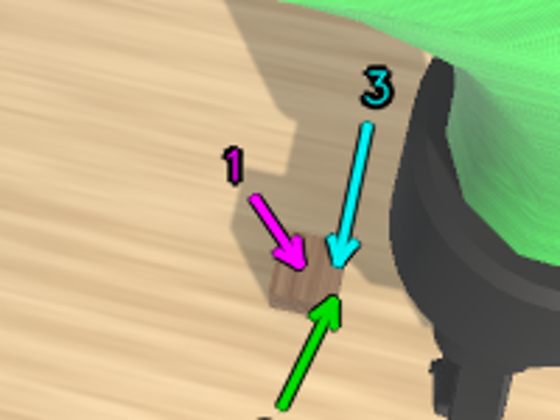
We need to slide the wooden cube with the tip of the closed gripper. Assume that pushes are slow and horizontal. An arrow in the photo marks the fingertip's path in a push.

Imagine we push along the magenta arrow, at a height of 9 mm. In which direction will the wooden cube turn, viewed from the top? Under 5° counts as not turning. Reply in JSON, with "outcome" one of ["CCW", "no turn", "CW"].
{"outcome": "no turn"}
